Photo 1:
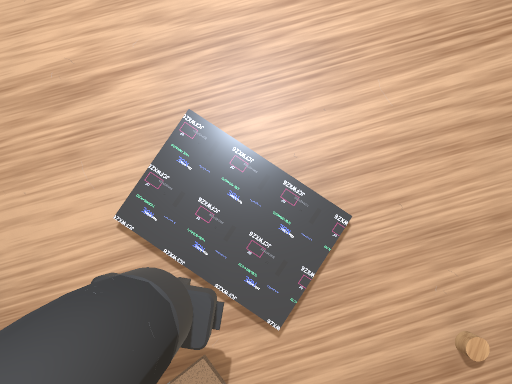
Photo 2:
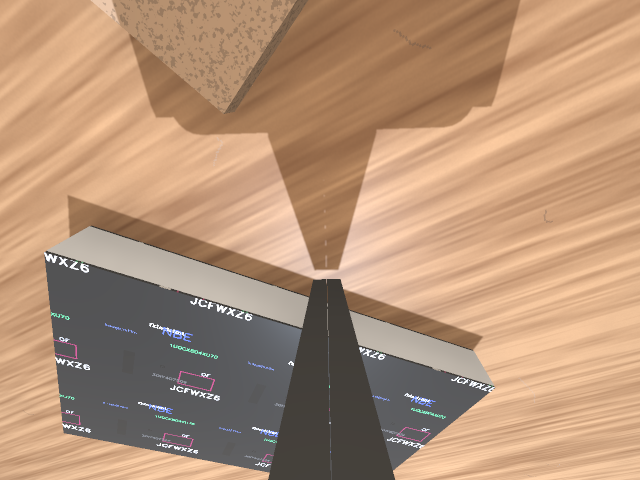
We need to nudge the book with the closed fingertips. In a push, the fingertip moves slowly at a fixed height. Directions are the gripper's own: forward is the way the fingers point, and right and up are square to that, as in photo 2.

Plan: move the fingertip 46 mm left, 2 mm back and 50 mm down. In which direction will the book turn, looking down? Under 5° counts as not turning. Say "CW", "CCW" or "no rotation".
CCW

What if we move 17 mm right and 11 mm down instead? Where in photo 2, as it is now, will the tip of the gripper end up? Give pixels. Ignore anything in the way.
[364, 308]

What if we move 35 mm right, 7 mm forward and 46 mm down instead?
[392, 346]
